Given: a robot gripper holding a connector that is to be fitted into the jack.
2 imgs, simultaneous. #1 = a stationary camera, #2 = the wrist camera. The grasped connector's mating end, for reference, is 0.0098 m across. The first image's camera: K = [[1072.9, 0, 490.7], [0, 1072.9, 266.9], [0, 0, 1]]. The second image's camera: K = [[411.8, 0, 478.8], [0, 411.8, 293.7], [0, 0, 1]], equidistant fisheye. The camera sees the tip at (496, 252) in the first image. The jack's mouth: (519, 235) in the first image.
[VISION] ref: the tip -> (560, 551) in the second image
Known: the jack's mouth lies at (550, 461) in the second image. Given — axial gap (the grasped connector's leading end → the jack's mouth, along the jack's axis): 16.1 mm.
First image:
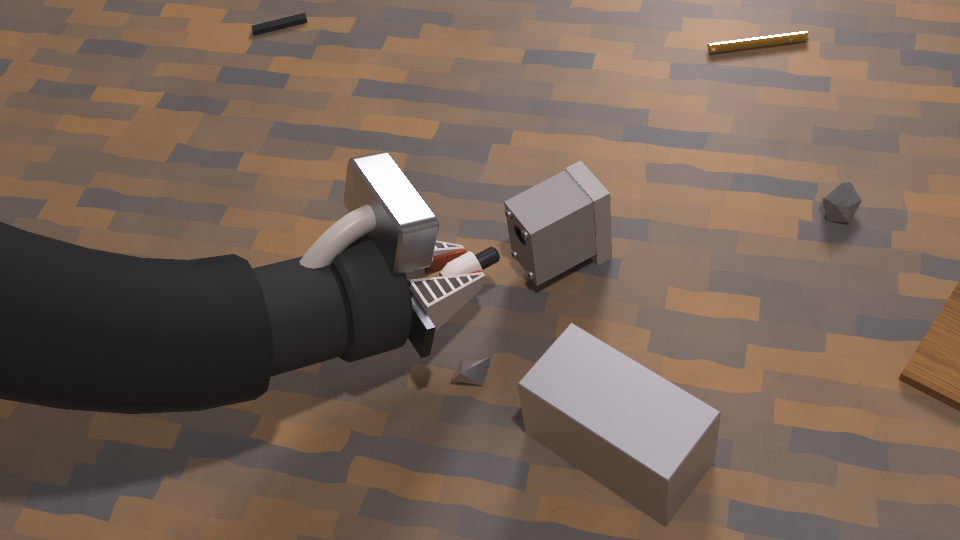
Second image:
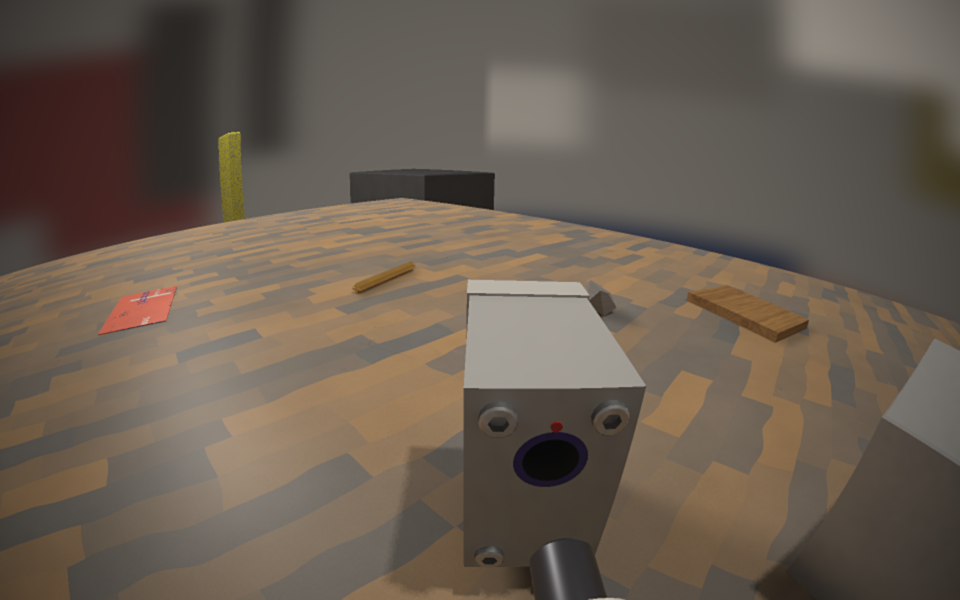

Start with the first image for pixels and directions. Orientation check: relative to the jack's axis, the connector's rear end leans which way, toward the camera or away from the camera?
toward

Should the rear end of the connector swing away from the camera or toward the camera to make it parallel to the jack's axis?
away

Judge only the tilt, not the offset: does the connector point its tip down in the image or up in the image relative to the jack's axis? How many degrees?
0 deg

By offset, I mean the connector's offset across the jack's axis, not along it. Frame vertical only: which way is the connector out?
Toward the bottom

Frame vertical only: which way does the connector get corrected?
Toward the top

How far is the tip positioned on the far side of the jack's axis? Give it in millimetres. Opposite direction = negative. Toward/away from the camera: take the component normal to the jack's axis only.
4.0
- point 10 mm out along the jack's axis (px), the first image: (504, 243)
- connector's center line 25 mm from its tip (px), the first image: (459, 272)
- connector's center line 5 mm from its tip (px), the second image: (565, 576)
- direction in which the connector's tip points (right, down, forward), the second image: [-0.03, -0.31, 0.95]
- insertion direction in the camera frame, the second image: [0.00, -0.33, 0.94]
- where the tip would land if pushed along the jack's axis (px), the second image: (547, 480)
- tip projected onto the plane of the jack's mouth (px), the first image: (520, 240)

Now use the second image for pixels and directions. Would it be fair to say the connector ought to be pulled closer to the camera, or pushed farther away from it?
pulled

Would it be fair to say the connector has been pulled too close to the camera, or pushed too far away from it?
pushed

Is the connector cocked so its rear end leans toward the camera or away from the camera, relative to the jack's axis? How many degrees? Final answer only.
toward, 1 deg

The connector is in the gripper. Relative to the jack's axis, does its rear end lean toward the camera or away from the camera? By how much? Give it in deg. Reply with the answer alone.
toward, 1 deg
